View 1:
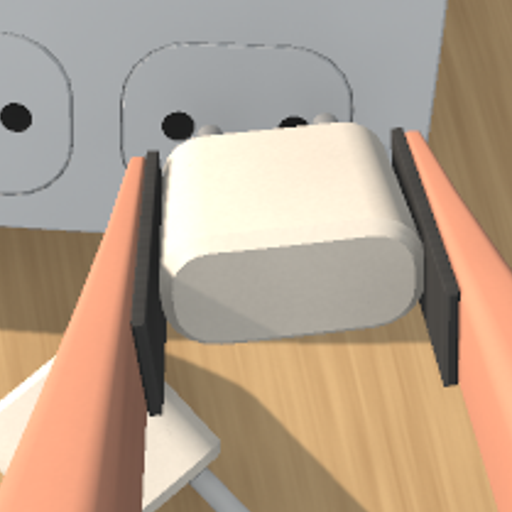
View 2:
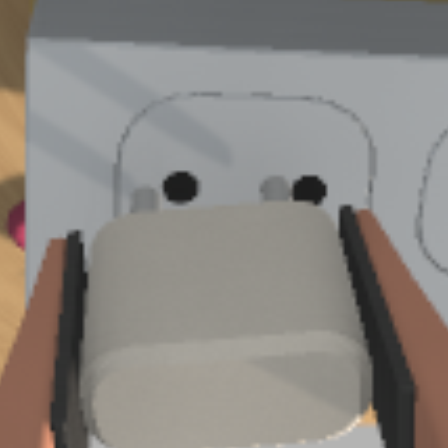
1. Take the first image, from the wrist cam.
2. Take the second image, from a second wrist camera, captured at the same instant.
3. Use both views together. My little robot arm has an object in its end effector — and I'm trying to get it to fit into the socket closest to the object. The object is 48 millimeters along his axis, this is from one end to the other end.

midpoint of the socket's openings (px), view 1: [236, 129]
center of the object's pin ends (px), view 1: [267, 129]
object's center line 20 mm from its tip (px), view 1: [277, 186]
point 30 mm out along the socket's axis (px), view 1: [241, 229]
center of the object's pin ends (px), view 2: [210, 192]
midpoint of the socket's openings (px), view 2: [244, 190]
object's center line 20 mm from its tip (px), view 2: [216, 268]
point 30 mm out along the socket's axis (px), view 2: [265, 299]
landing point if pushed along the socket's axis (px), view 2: [210, 190]
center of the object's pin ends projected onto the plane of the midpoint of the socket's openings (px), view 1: [267, 128]
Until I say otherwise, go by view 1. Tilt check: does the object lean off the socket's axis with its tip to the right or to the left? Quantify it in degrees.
1° left
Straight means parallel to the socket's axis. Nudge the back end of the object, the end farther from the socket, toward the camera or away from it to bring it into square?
Away from it
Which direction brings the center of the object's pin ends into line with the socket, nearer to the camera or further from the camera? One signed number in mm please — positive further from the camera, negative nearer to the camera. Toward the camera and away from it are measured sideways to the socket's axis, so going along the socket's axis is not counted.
-0.4
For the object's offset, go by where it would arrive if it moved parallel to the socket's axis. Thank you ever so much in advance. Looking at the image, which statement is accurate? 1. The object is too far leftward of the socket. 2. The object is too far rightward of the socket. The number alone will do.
2
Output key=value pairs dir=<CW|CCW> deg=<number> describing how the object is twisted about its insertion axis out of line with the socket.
dir=CCW deg=8
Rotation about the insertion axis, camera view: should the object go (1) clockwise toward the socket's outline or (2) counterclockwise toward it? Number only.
1
